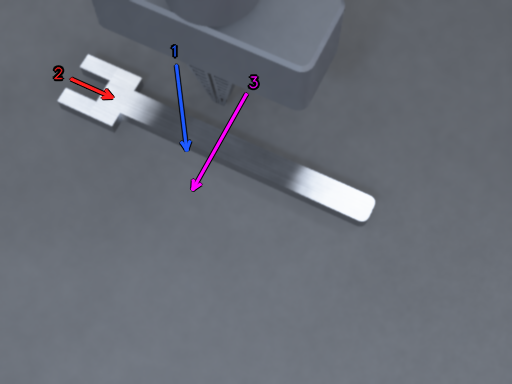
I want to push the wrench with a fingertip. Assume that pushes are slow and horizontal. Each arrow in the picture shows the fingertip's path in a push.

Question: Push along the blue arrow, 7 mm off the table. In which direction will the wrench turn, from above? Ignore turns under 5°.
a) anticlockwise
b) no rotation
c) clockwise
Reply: a
